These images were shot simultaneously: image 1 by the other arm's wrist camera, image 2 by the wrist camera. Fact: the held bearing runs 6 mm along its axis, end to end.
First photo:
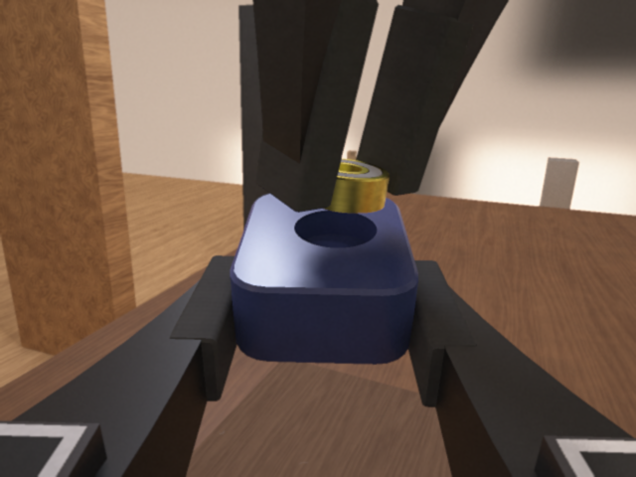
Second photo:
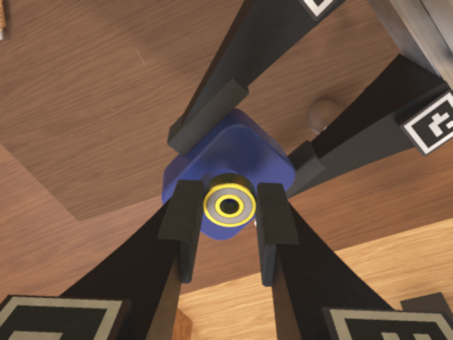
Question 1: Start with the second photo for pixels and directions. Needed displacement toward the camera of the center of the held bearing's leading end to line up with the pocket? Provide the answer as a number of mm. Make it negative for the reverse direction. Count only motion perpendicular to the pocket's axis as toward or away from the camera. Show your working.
The second photo: leading end at (229, 194), pocket at (221, 189)
The first photo: leading end at (341, 198), pocket at (335, 227)
Let g be the gap along the axis, d the offset away from the second photo's camera, and s the offset to the right in the second photo
s ≈ 2.5 mm
In the second photo it looks 2.1 mm out along the axis: 0.56 g + 0.83 d - 0.02 s = 2.1
In the first photo it looks 5.6 mm out along the axis: 0.89 g + 0.26 d - 0.38 s = 5.6
Solving: g = 8.2 mm, d = -3.0 mm
So: -3.0
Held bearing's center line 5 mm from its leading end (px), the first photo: (344, 173)
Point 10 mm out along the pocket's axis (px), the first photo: (337, 182)
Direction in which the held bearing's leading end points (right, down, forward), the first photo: [-0.11, 0.92, 0.38]
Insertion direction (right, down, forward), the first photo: [-0.02, 0.87, 0.49]
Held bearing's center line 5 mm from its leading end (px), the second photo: (229, 204)
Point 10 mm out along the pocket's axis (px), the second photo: (224, 207)
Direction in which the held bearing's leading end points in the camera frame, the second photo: [0.03, -0.53, 0.84]
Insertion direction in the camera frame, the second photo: [-0.13, -0.51, 0.85]
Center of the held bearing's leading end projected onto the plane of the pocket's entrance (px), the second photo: (226, 181)
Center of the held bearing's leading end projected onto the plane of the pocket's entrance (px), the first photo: (339, 236)

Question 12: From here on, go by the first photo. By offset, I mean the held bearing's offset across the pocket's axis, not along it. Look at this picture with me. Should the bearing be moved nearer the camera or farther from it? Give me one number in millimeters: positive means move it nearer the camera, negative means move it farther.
-3.7 mm

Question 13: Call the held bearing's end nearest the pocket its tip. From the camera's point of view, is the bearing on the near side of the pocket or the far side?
The near side.

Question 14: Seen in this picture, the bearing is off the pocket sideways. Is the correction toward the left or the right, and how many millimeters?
Toward the left, 0.9 mm

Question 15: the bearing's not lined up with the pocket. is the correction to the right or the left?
to the left
